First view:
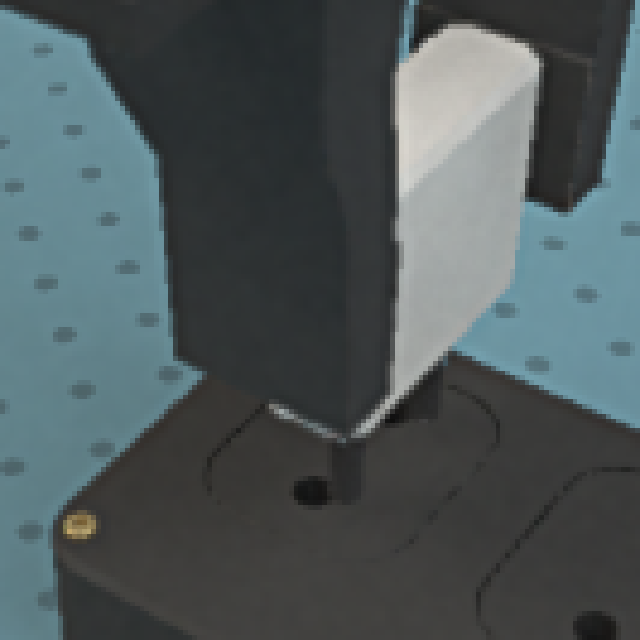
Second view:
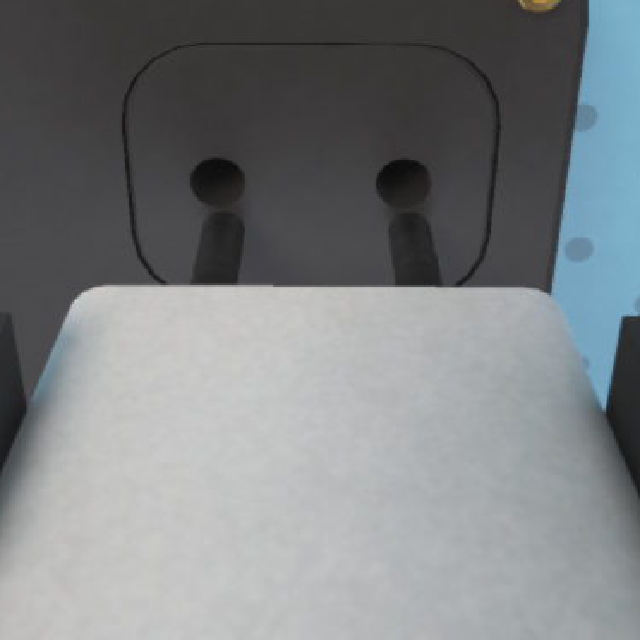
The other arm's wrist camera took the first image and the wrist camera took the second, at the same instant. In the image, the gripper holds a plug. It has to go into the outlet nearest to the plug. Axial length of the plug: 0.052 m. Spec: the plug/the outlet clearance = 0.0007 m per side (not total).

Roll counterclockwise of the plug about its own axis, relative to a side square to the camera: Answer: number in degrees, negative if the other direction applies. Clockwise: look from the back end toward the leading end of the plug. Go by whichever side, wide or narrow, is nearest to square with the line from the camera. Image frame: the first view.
-29.4
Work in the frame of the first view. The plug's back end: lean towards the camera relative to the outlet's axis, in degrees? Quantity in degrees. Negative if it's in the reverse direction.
0.0
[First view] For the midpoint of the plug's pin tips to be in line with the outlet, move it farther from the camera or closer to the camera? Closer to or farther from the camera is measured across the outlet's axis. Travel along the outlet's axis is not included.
farther
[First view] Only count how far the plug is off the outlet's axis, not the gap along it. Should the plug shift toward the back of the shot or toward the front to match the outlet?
Toward the back
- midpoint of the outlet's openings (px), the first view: (353, 451)
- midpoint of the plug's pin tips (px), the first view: (384, 453)
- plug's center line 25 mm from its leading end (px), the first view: (395, 304)
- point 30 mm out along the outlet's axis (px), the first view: (363, 270)
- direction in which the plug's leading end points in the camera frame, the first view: [0.03, 0.68, 0.73]
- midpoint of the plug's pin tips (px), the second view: (316, 227)
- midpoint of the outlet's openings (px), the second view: (310, 183)
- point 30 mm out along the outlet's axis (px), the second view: (307, 382)
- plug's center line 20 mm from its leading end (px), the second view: (315, 354)
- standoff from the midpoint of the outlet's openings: 1.4 mm
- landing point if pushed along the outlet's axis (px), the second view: (316, 220)
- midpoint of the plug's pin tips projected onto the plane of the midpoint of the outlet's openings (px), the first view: (383, 461)
